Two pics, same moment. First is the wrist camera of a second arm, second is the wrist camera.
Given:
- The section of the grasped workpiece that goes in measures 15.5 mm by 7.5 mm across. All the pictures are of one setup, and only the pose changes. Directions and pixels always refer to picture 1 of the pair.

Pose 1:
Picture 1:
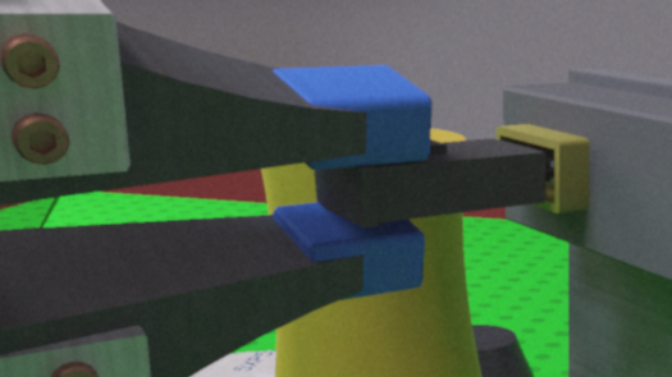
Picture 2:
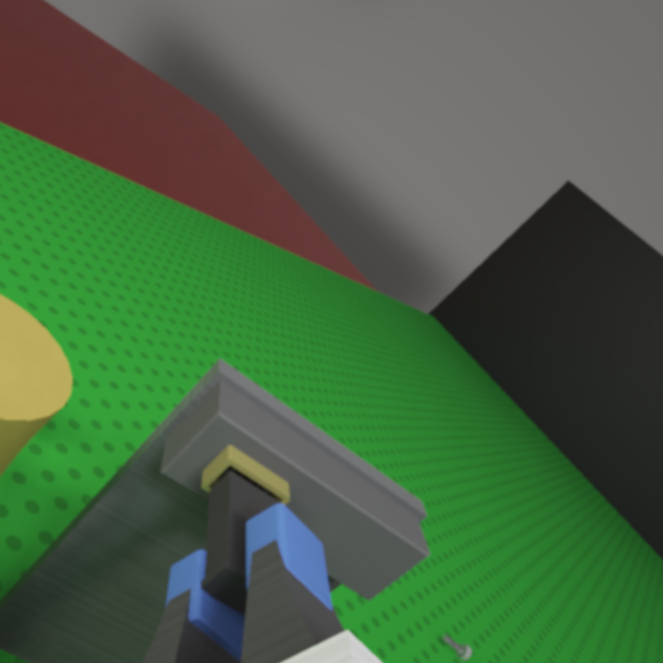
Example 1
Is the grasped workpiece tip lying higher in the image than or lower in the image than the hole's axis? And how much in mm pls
0 mm
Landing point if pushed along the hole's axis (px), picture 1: (526, 168)

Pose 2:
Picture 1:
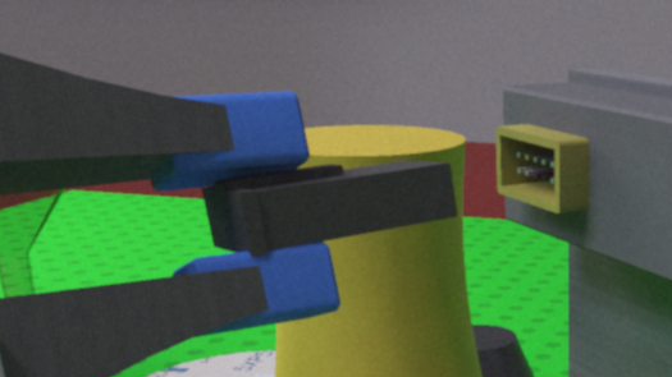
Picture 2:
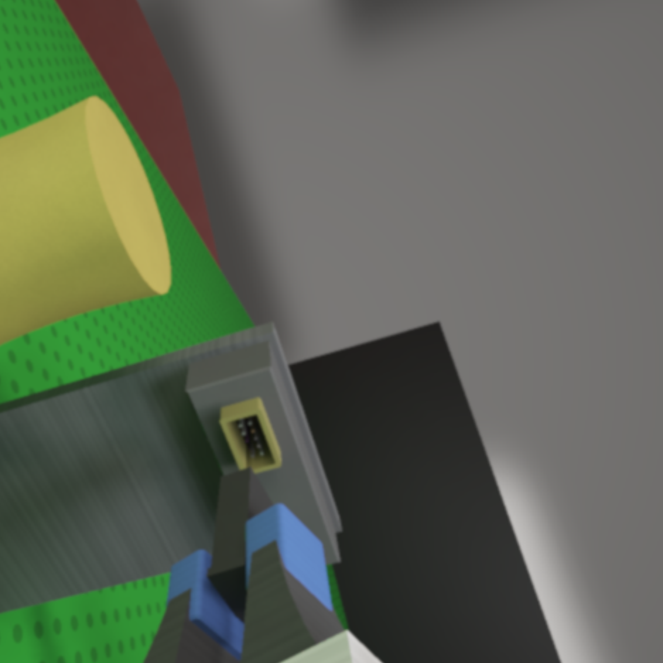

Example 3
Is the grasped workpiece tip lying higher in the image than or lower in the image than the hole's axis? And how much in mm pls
1 mm lower
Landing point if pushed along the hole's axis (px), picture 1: (532, 176)

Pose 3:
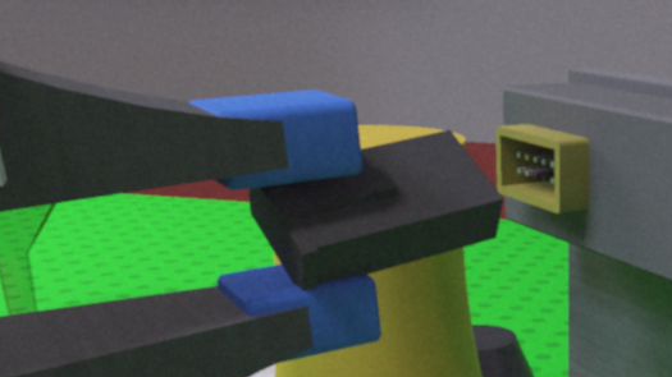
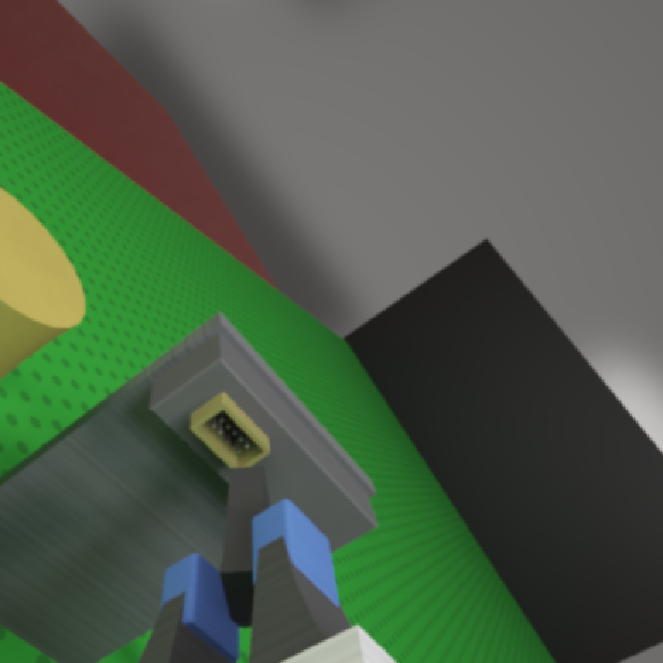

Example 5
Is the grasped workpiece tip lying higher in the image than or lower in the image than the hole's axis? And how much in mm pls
1 mm lower
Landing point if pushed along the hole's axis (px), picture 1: (550, 175)
